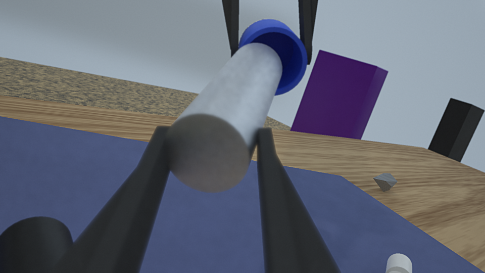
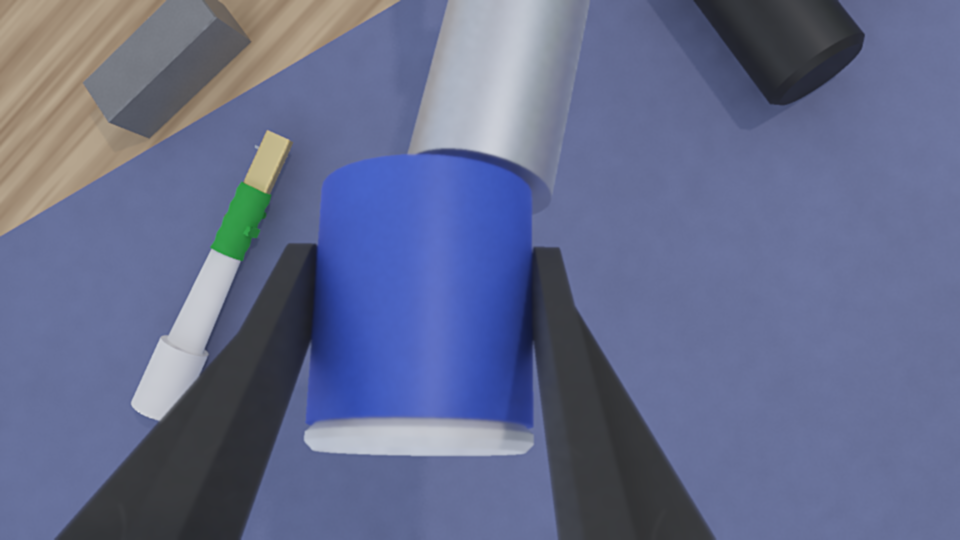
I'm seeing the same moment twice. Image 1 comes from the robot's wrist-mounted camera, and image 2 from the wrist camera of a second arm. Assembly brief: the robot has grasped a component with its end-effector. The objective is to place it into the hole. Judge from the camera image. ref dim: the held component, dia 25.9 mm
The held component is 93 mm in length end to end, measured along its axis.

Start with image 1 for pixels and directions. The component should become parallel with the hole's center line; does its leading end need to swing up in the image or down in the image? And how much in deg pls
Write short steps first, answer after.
Leading end at [256, 68]
50 mm back along its center line: [235, 103]
If it were straight, that would be at [261, 97]
The difference has a component of 6.6 px down in the image
At about 2.5 px/mm, that's 6.6 / 2.5 = 2.6 mm
Its tail end leans asin(2.6 / 50) = 3° that way, so its leading end points up in the image
Final answer: 3 degrees down
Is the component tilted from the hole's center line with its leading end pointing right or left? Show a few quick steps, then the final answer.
Leading end at [256, 68]
50 mm back along its center line: [235, 103]
If it were straight, that would be at [261, 97]
The difference has a component of 25.5 px left
At about 2.6 px/mm, that's 25.5 / 2.6 = 9.8 mm
Its tail end leans asin(9.8 / 50) = 11° that way, so its leading end points right
Final answer: Right
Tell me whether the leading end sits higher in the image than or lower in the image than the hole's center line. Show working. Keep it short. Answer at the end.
Leading end at [256, 68], hole at [272, 62]
Gap along the axis ≈ 3.2 mm
Pushed straight in, it lands at [256, 67]
Its miss has a component of 5.0 px down in the image
Scale that way ≈ 1.97 px/mm
Offset = 5.0 / 1.97 = 2.5 mm
Final answer: Lower
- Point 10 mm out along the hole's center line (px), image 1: [274, 66]
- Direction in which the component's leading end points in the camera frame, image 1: [0.19, -0.42, 0.89]
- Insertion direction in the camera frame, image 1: [-0.01, -0.38, 0.93]
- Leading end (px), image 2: [477, 185]
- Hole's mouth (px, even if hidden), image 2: [427, 196]
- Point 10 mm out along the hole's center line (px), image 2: [429, 141]
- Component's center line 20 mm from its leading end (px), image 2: [500, 87]
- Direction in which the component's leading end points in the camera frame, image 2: [-0.20, 0.93, -0.32]
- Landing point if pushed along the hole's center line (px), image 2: [477, 203]
